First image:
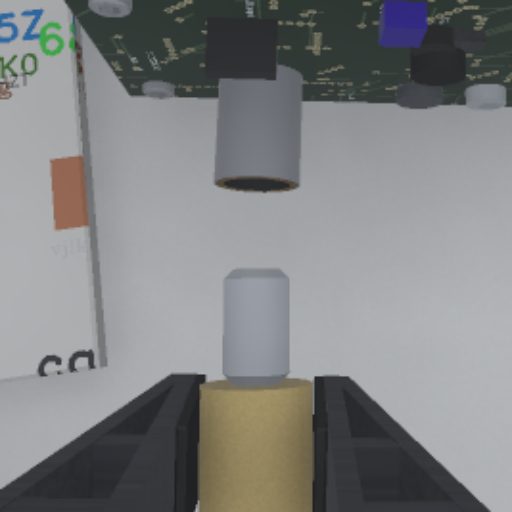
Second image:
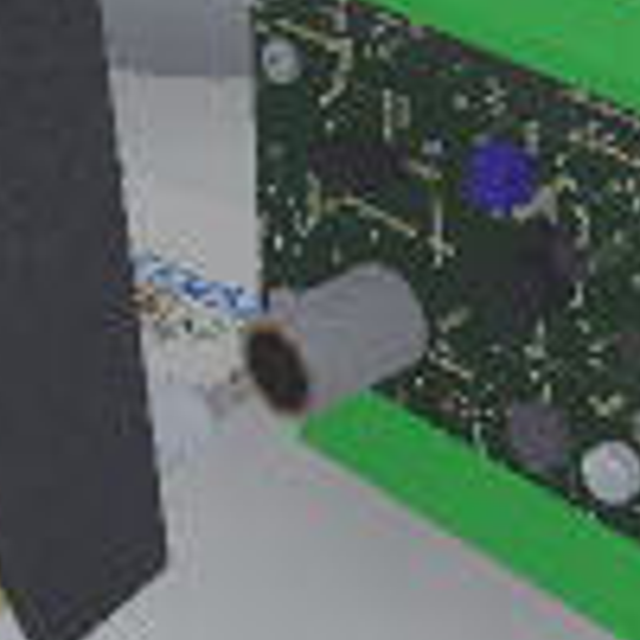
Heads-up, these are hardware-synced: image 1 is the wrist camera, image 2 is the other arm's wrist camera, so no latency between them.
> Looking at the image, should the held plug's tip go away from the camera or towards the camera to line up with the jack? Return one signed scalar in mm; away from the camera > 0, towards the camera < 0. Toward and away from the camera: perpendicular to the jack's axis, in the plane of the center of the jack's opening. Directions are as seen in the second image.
0.9
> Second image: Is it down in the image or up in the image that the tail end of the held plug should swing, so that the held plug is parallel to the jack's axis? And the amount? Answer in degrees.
Up, 3 deg
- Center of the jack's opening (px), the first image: (256, 184)
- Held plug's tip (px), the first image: (256, 268)
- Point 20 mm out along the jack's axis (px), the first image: (250, 341)
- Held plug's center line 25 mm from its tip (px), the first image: (256, 478)
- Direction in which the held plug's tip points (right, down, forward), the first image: [-0.02, -0.98, 0.19]
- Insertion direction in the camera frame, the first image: [0.02, -0.97, 0.24]
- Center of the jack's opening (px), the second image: (277, 370)
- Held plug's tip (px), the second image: (193, 407)
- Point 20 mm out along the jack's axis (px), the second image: (117, 451)
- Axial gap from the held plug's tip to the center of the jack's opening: 11.1 mm
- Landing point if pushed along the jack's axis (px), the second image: (279, 364)
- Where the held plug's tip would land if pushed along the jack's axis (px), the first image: (259, 183)
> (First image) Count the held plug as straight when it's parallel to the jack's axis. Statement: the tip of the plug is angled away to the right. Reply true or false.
false
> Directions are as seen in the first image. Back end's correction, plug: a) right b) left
b
